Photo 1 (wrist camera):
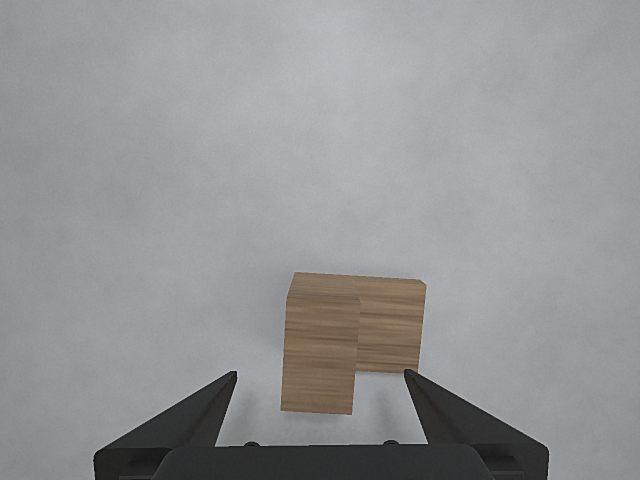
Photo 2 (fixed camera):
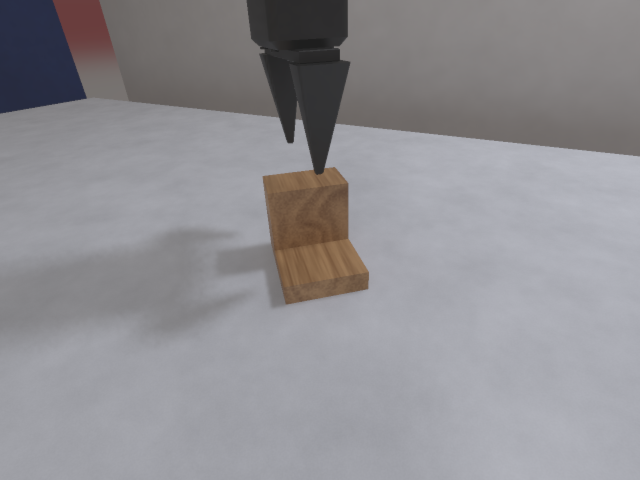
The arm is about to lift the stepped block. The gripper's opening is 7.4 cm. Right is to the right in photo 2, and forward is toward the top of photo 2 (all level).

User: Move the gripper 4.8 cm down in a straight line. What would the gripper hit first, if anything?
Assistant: Nothing
